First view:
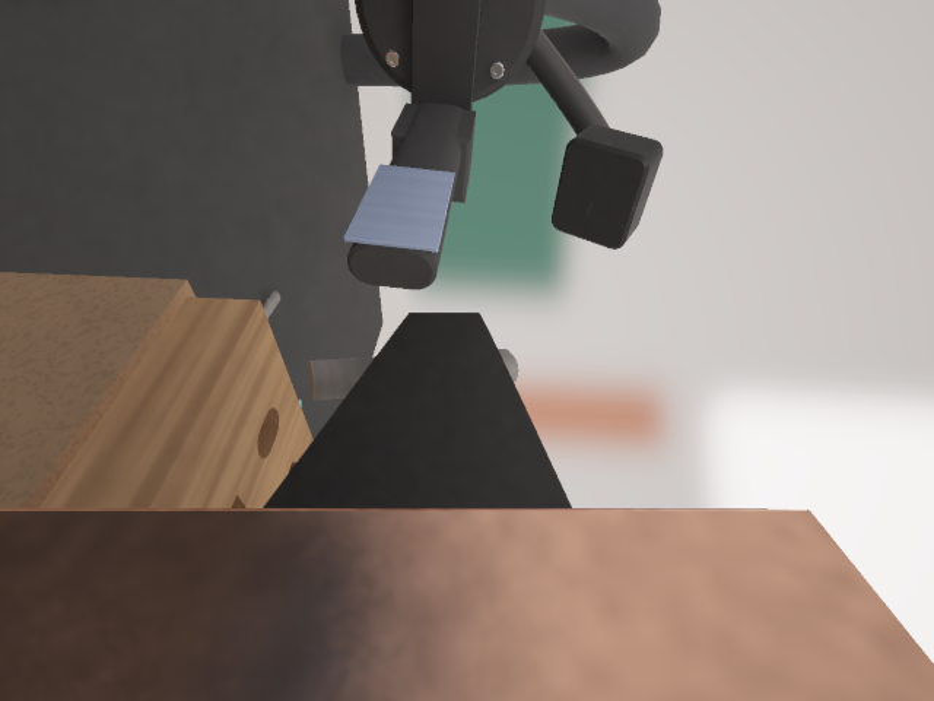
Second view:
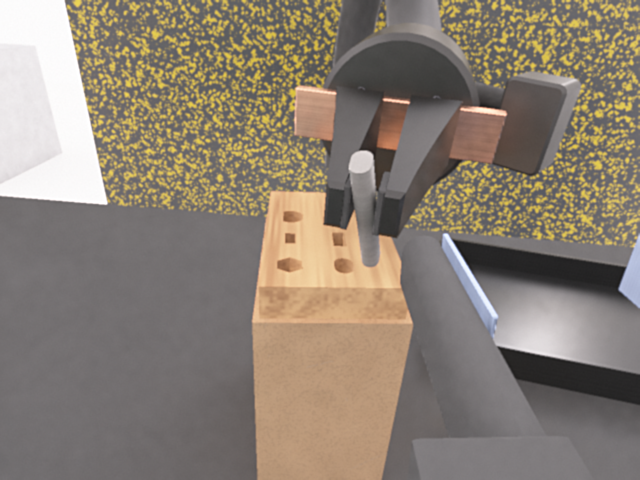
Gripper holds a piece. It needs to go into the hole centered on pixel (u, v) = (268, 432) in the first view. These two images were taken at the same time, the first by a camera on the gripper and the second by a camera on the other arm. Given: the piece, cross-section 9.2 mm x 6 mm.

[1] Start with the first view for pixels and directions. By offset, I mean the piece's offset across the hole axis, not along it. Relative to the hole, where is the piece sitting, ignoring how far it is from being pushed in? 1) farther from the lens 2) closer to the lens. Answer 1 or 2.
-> 2
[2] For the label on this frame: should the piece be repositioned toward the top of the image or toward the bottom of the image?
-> Bottom
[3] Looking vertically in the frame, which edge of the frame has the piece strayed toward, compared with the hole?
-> The top edge
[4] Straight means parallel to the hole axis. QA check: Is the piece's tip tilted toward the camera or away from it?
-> The tip is tilted 23° toward the camera.
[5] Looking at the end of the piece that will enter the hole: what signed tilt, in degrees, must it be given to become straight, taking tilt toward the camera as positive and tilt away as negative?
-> -23°
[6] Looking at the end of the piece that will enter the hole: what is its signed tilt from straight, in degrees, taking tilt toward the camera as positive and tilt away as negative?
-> 23°
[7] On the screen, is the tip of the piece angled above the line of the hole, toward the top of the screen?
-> No
